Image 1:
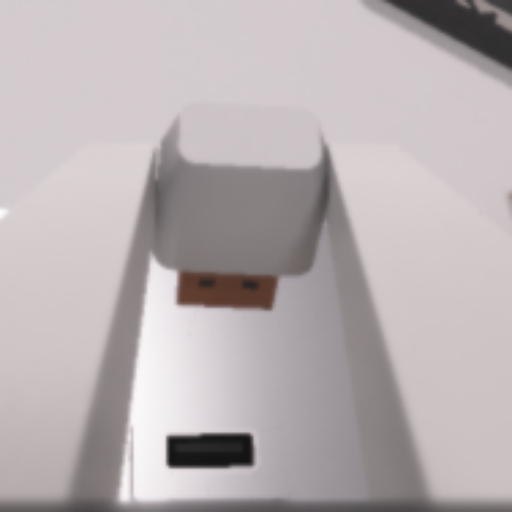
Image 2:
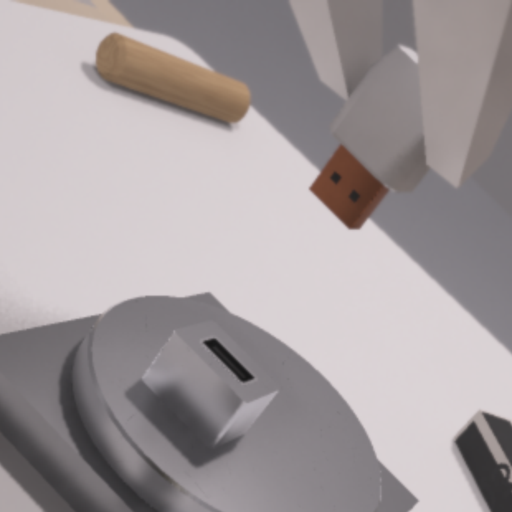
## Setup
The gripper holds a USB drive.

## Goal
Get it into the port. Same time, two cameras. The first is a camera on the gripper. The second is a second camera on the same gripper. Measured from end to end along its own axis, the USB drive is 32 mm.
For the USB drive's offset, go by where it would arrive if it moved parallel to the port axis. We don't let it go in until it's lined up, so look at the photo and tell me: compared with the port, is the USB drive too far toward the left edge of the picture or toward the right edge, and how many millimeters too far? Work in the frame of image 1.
Toward the left edge, 1.6 mm
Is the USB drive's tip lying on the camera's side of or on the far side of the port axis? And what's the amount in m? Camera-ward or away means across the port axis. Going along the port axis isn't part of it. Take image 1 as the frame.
far side, 0.0008 m
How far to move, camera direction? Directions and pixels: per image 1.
0.8 mm toward the camera.
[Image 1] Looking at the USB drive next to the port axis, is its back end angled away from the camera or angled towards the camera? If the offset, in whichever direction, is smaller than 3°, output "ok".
ok
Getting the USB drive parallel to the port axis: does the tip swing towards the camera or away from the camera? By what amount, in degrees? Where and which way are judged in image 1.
0.0°
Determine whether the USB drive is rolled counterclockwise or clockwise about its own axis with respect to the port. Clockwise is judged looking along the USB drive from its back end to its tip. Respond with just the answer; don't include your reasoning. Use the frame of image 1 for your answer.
clockwise
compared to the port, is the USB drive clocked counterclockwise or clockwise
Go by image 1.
clockwise
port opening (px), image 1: x=210, y=450
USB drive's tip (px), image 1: x=224, y=293
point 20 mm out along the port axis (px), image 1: x=222, y=382
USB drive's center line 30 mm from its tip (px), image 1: x=248, y=146
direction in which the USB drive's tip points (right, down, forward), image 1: [-0.09, 0.68, 0.72]
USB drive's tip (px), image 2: x=333, y=209
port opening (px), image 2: x=228, y=360
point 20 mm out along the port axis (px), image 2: x=279, y=291
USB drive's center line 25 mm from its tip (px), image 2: x=410, y=105
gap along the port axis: 0.0404 m
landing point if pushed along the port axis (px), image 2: x=227, y=354
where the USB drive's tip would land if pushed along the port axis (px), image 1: x=200, y=443
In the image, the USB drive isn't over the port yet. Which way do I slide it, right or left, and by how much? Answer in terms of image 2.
Right, 1.0 mm
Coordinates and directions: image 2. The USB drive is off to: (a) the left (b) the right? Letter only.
a
